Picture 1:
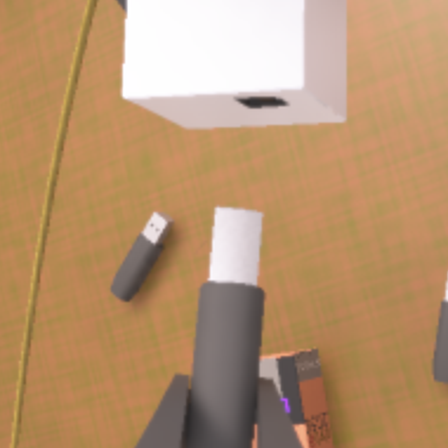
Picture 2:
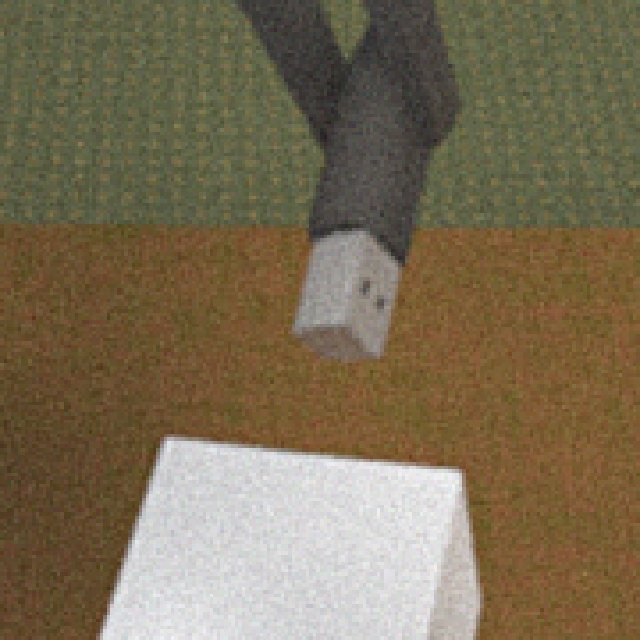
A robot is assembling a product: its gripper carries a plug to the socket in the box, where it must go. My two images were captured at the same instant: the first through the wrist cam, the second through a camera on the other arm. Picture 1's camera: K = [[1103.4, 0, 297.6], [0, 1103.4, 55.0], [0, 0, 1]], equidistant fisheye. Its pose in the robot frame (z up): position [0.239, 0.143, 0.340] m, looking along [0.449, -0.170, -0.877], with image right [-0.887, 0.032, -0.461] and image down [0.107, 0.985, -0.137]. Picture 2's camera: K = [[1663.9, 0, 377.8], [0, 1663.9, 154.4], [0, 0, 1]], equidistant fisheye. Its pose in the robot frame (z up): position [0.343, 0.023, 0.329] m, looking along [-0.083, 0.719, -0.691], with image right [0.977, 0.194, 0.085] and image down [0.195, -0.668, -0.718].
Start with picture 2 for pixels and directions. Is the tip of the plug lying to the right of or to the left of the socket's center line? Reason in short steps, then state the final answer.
Tip at [333, 344], socket at [266, 488]
Gap along the axis ≈ 18.2 mm
Pushed straight in, it lands at [295, 486]
Its miss has a component of 27.5 px right
Scale that way ≈ 9.75 px/mm
Offset = 27.5 / 9.75 = 2.8 mm
Answer: Right
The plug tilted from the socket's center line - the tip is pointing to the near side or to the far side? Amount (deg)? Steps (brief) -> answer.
Tip at [333, 344]
30 mm back along its center line: [387, 118]
If it were straight, that would be at [388, 142]
The difference has a component of 25.1 px to the near side
At about 5.6 px/mm, that's 25.1 / 5.6 = 4.5 mm
Its tail end leans asin(4.5 / 30) = 9° that way, so its tip points to the far side
Answer: Far side, 9 degrees
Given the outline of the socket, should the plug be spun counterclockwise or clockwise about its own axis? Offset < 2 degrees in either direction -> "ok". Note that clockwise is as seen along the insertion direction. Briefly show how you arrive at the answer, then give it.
Across its tip, its midline runs from [305, 346] to [362, 342]
Matched to the socket, that would run from [301, 340] to [366, 348]
So it's rolled about 20° clockwise
Answer: Counterclockwise
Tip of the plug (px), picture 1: [238, 214]
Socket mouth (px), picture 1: [263, 102]
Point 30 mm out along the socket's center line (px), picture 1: [260, 289]
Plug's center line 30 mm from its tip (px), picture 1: [222, 403]
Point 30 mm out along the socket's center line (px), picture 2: [329, 264]
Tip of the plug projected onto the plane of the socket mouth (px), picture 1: [241, 101]
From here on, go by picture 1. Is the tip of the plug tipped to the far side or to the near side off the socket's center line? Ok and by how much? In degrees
Far side, 8 degrees
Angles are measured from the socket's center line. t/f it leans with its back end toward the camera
true
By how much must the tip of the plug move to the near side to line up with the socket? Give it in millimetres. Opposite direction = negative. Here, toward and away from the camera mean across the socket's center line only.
0.0
